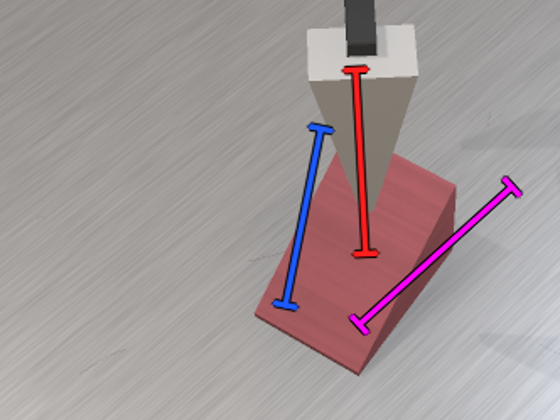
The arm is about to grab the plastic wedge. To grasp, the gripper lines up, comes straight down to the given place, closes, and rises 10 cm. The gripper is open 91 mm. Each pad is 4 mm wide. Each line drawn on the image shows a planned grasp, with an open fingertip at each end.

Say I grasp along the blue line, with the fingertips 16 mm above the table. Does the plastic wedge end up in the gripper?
No
